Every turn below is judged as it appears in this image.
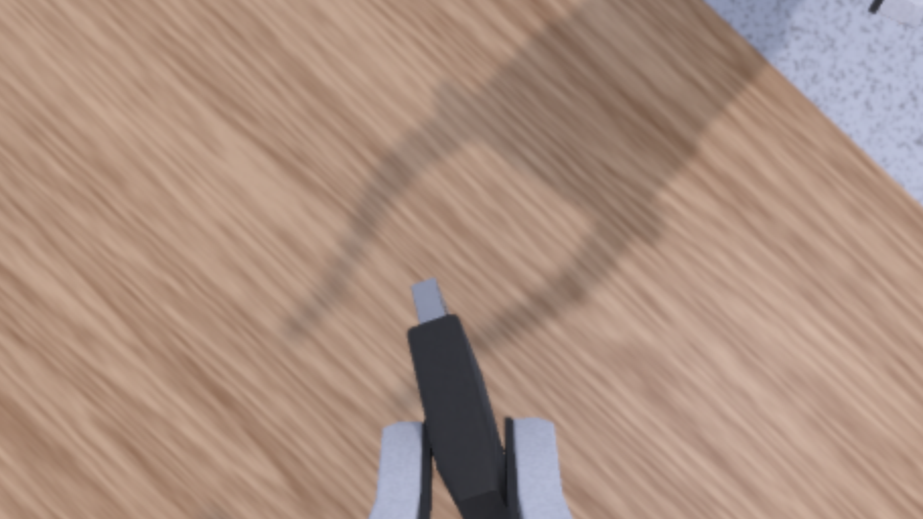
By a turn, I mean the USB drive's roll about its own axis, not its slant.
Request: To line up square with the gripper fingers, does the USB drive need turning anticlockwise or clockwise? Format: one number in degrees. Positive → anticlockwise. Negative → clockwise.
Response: -14
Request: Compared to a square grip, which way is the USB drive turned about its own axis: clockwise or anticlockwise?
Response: anticlockwise
